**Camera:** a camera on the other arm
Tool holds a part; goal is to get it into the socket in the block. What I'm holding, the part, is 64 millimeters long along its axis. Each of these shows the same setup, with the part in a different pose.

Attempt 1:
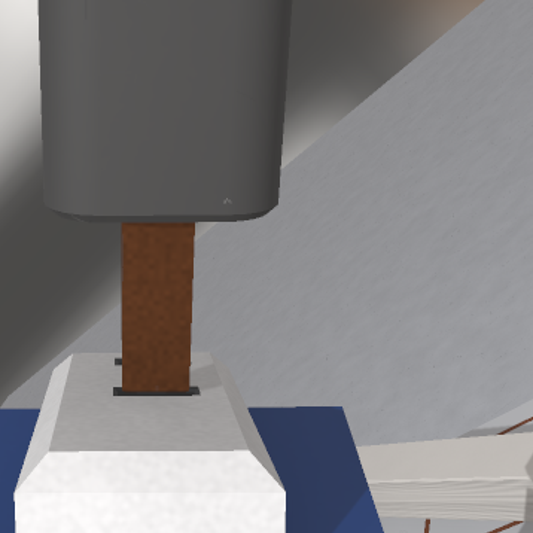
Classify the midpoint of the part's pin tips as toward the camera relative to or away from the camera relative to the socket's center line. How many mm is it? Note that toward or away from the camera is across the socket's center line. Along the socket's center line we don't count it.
1.8 mm toward

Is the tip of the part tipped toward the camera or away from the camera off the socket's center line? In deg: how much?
10° away

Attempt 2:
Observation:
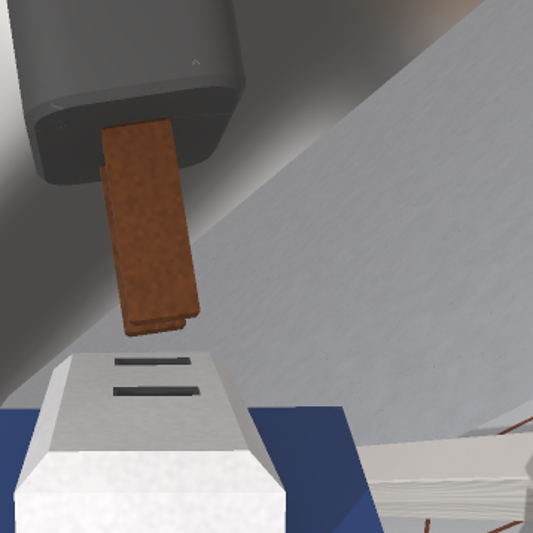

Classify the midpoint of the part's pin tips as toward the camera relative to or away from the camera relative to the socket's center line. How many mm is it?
5.2 mm toward

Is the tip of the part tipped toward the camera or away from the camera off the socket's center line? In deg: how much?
15° toward

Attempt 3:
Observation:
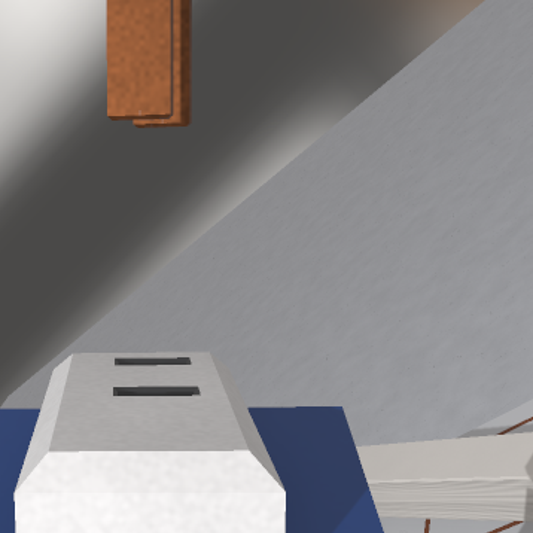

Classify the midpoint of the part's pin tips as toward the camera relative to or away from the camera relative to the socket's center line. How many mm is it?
7.8 mm away

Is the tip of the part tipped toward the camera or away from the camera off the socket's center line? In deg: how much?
3° toward

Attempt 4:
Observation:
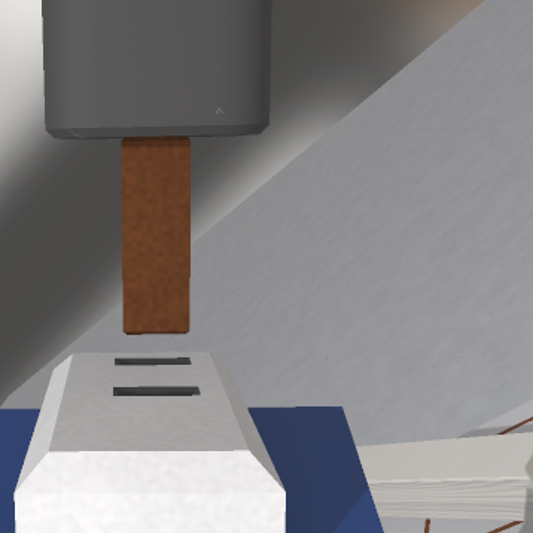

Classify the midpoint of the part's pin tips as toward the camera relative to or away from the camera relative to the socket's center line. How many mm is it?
0.0 mm

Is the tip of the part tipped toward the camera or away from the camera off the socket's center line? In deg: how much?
0°
